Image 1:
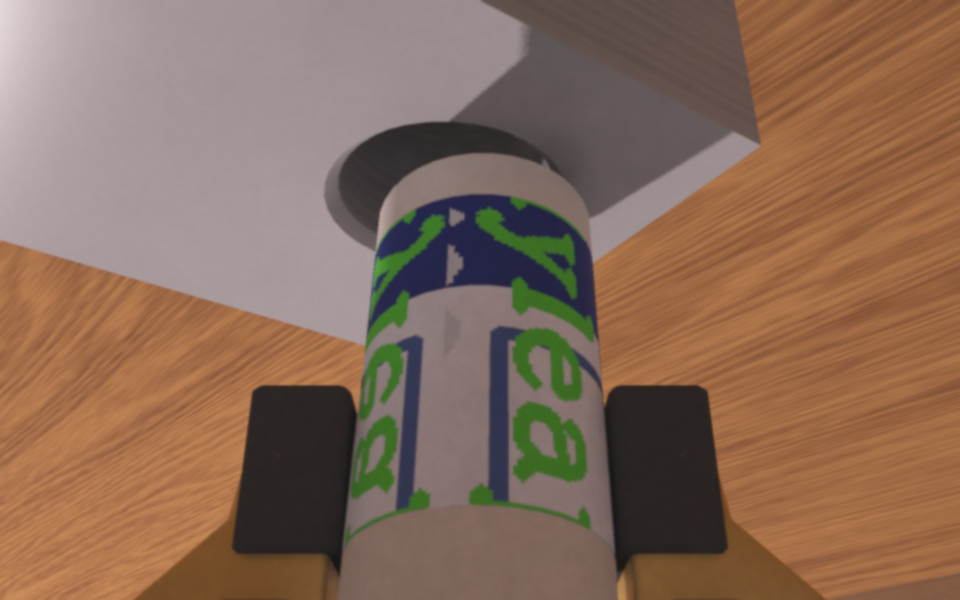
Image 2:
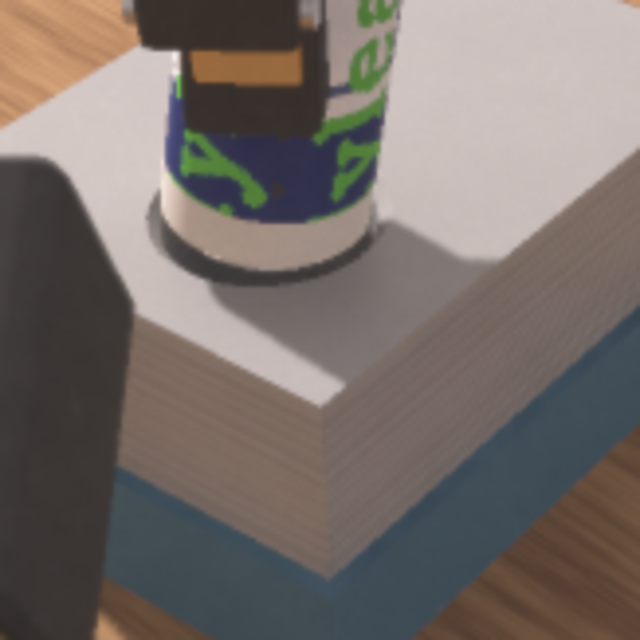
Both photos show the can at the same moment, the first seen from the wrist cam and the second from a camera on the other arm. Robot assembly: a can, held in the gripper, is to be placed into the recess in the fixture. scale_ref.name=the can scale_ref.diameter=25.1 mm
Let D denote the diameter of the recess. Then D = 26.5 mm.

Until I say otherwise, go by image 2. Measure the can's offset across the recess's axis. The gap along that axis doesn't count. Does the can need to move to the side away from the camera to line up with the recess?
Yes
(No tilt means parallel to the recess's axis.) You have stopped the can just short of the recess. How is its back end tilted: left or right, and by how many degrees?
Right, 9°
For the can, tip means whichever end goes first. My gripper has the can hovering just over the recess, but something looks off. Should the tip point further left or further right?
Further right.
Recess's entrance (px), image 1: (446, 201)
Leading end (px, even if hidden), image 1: (484, 219)
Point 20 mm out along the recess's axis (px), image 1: (443, 347)
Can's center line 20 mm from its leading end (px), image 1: (482, 354)
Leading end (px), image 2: (264, 216)
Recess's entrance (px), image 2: (269, 212)
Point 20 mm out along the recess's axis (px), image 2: (260, 75)
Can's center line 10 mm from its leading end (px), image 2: (273, 148)
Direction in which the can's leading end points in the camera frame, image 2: [-0.18, 0.86, 0.48]
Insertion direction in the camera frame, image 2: [-0.04, 0.87, 0.50]
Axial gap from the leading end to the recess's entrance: 3 mm
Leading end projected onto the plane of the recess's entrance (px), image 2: (265, 234)
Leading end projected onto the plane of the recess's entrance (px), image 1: (484, 200)
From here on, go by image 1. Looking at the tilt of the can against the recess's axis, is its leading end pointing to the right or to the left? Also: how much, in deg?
1 degree right
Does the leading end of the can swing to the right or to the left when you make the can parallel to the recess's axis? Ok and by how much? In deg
1 degree left
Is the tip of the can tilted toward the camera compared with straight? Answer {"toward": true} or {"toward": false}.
{"toward": false}
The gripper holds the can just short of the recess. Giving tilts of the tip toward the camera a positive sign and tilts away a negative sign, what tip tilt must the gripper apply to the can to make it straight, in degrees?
+8°
